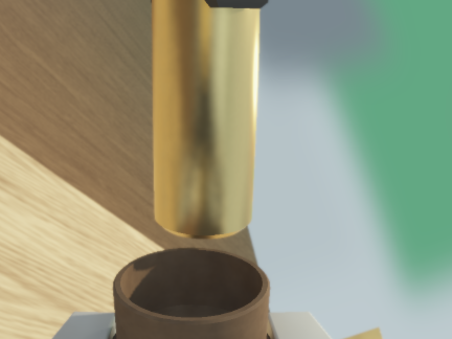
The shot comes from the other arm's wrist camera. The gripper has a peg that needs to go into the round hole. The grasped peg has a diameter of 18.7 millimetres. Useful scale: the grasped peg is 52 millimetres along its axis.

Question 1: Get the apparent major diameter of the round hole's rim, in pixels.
142
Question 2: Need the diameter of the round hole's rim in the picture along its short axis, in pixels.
68
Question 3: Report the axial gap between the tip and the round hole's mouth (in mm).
2.5
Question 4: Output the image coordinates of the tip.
[203, 221]
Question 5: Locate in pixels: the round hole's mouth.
[191, 279]
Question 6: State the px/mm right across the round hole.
6.2
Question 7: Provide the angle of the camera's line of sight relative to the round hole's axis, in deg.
62
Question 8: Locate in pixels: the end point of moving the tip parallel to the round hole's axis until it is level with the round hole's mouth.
[203, 233]
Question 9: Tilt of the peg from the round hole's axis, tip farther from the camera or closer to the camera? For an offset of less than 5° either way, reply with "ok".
ok
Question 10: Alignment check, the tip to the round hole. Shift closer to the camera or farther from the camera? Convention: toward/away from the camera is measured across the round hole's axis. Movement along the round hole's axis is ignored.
Closer
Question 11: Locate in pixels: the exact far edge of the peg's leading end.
[202, 206]
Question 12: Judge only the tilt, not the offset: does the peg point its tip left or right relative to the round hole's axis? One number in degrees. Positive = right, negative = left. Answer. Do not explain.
0
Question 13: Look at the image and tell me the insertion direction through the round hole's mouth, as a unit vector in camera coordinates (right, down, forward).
[0.00, 0.93, 0.36]
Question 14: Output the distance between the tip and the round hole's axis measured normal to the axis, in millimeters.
18.9
